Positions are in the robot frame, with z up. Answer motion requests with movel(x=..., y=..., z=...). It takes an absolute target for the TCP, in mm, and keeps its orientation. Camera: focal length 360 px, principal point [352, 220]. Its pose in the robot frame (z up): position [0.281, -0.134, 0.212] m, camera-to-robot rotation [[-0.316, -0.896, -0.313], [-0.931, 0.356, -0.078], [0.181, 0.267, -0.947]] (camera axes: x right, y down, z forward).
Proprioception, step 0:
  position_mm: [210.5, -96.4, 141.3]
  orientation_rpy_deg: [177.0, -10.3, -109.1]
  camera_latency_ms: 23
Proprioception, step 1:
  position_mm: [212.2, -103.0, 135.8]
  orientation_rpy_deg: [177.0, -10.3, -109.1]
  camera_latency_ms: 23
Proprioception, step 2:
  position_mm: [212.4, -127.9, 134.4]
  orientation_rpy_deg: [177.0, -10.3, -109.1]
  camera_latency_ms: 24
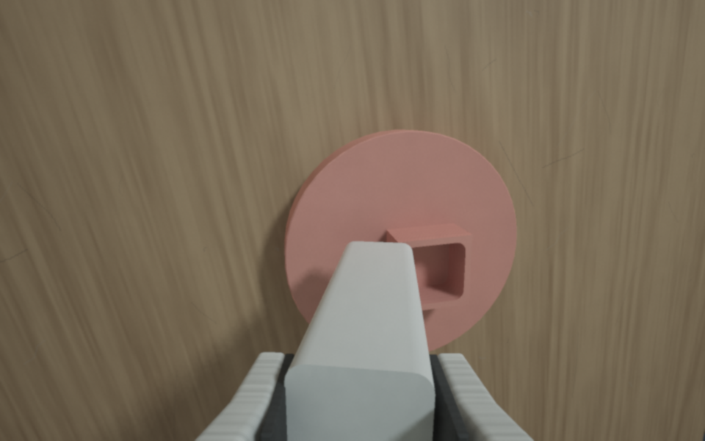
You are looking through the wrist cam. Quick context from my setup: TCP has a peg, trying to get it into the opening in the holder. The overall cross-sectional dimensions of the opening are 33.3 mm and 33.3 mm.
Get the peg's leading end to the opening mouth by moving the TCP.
movel(x=196.8, y=-157.2, z=128.8)
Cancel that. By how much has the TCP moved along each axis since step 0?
[1.9, -31.5, -6.9]
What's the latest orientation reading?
[177.0, -10.3, -109.1]
